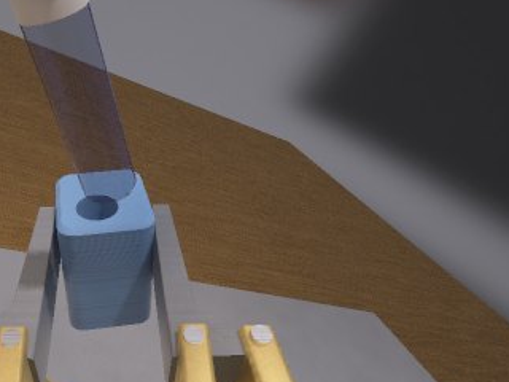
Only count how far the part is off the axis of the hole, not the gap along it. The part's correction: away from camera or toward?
Away from the camera.
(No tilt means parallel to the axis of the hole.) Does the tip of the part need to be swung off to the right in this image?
No.
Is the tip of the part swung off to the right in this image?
Yes.
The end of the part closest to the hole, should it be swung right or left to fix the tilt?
It should be swung left.
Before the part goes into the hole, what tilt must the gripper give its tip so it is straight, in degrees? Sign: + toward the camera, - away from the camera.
+4°
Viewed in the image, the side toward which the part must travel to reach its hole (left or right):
Left
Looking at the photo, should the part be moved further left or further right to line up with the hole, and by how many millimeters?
Further left, 4 mm
